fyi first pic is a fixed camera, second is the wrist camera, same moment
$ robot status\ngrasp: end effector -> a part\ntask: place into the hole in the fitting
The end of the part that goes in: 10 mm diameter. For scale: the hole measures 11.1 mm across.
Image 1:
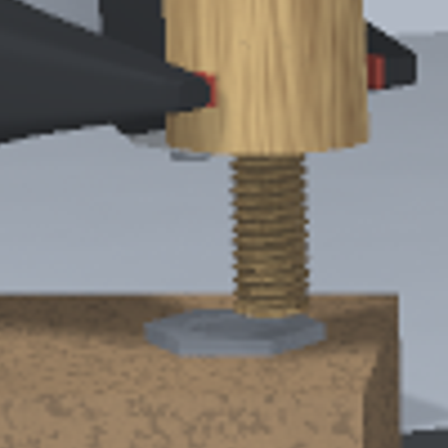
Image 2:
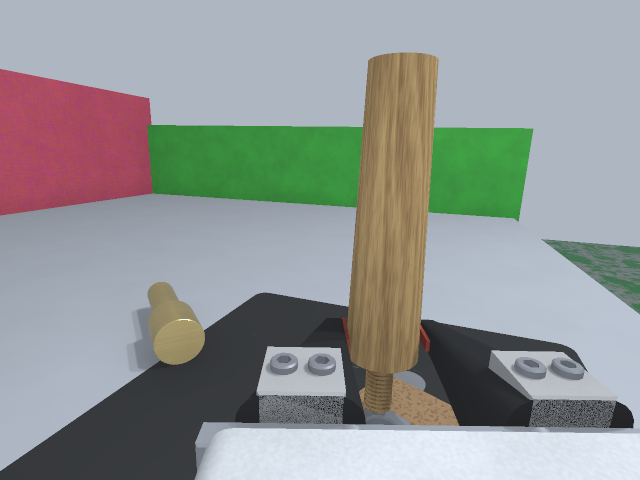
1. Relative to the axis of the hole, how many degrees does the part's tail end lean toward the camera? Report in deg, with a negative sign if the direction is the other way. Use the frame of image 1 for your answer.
0.0

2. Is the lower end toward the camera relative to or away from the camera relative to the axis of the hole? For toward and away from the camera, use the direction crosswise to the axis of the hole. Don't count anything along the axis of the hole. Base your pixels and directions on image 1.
Toward

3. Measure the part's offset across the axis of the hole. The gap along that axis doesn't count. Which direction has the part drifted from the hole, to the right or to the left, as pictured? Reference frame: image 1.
It has drifted to the right.

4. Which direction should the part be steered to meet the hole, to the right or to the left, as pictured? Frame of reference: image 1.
It should be steered to the left.

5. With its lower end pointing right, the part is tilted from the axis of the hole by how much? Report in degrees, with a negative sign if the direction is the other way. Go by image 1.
0.0
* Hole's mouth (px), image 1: (234, 323)
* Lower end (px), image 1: (272, 310)
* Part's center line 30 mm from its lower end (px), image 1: (266, 71)
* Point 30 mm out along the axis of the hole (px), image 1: (227, 89)
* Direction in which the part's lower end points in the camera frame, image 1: [0.00, 0.98, 0.21]
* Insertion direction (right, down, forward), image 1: [0.00, 0.98, 0.21]
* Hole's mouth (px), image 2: (380, 427)
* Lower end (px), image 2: (377, 404)
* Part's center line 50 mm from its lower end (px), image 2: (386, 275)
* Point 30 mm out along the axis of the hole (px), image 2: (386, 349)
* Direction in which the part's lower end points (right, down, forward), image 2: [-0.03, 0.97, 0.24]
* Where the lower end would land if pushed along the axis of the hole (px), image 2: (376, 411)
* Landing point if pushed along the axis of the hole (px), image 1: (272, 333)

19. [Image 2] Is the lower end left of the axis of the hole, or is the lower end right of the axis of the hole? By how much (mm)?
Left, 1.6 mm

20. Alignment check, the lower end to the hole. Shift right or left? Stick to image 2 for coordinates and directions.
Right
